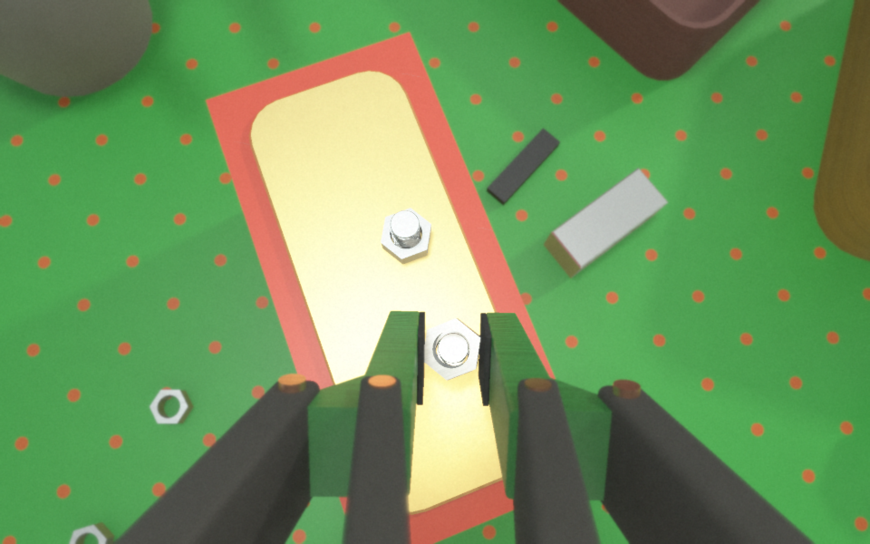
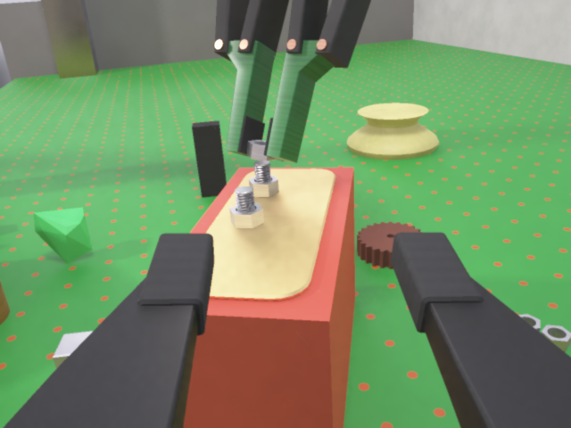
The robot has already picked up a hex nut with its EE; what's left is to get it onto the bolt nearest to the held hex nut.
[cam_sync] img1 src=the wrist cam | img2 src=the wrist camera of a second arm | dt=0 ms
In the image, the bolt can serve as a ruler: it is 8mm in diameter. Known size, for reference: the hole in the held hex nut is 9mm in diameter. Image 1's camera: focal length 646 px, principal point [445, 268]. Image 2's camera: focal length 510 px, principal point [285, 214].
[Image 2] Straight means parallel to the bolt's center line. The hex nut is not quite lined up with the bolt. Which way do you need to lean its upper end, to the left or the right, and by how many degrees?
To the left, 10.9°
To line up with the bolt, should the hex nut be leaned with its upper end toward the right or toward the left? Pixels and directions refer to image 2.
Its upper end should be leaned toward the left.
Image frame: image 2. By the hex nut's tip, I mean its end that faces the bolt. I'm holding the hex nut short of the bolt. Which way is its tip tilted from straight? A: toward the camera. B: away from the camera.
A
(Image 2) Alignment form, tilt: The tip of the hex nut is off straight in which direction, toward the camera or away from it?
The tip is off straight by 4.2° toward the camera.
